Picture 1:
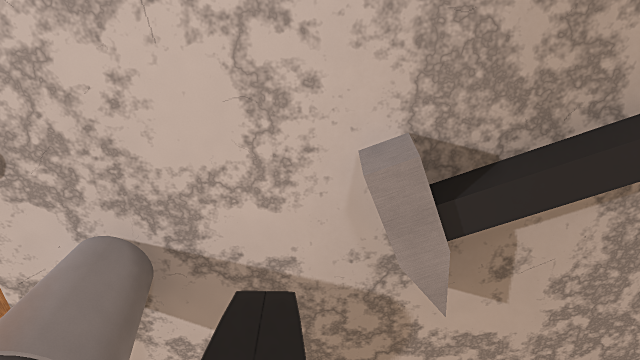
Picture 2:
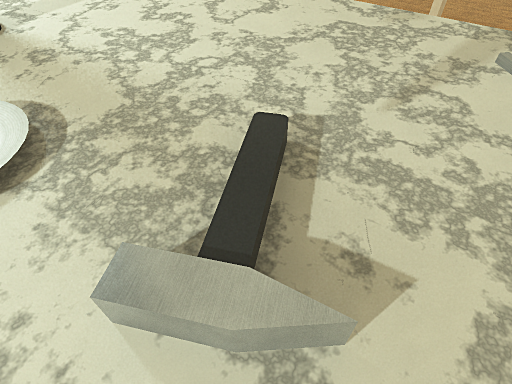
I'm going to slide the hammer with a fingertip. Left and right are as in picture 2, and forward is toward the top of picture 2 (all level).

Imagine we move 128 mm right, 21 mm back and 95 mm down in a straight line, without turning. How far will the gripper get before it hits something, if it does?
All the way
